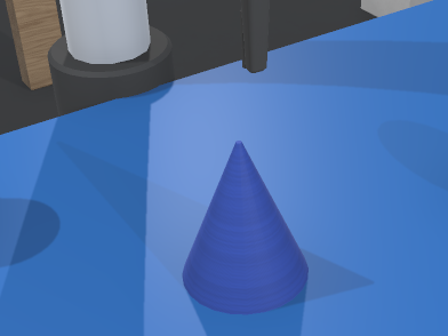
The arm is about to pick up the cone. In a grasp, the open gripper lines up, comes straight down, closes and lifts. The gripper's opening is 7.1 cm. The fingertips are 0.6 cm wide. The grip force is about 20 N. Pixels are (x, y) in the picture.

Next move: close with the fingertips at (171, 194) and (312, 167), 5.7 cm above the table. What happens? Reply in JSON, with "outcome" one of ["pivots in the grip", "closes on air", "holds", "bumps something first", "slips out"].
{"outcome": "holds"}
